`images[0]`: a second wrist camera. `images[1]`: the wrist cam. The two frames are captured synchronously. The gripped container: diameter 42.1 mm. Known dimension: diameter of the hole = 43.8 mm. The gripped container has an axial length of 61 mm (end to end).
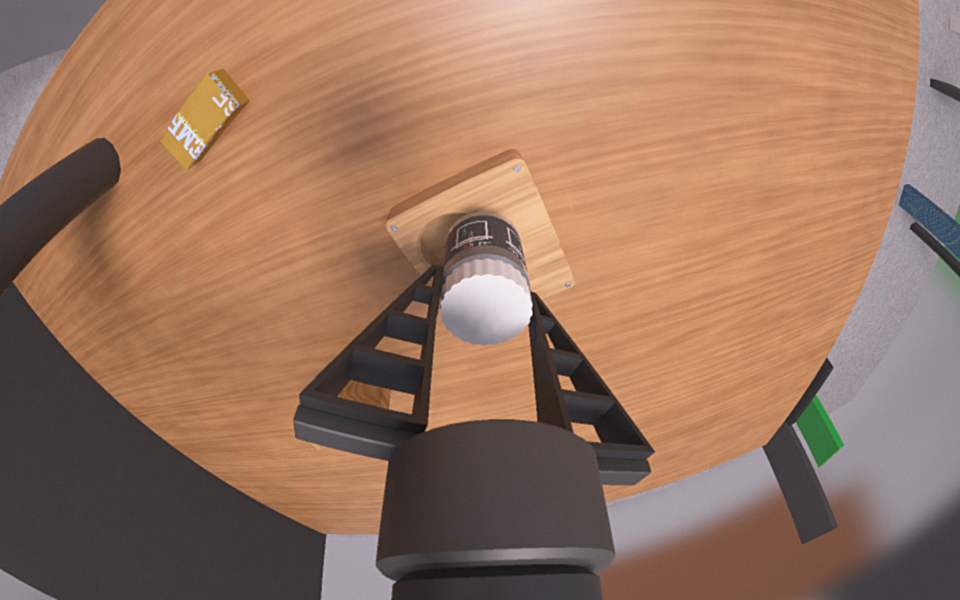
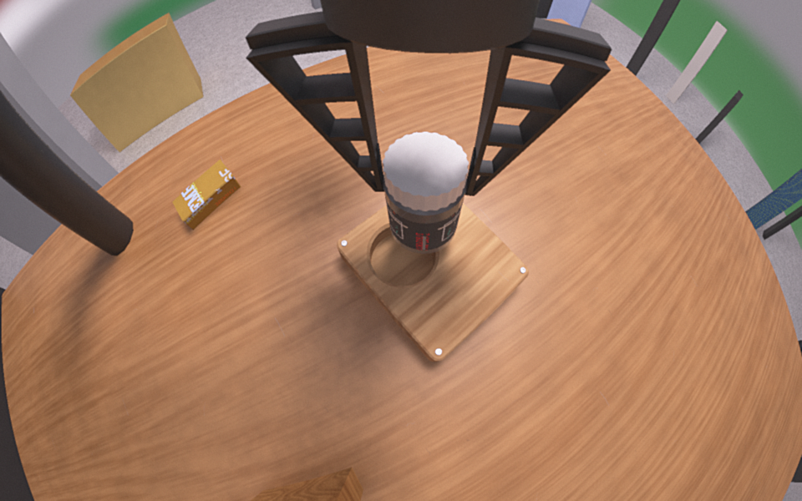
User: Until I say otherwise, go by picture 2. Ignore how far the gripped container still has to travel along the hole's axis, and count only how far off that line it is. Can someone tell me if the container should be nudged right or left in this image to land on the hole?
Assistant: It should be nudged left.
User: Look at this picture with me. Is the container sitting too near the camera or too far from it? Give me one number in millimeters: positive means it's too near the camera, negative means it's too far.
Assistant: -15.5 mm
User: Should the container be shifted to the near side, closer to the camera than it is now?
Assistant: Yes
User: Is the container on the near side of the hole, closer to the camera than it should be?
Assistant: No
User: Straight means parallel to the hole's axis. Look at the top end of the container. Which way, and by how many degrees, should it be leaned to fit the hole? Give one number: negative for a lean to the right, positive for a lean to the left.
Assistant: -3.9°
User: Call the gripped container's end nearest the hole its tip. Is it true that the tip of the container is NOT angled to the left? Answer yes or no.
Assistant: yes
